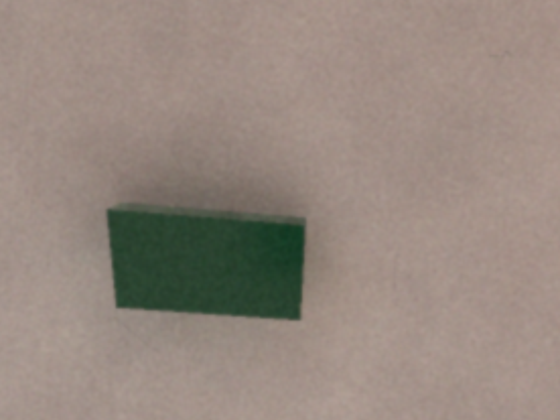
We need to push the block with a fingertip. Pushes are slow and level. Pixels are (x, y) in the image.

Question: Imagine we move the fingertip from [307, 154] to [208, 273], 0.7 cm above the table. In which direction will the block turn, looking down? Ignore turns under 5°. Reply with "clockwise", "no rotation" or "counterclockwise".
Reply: clockwise
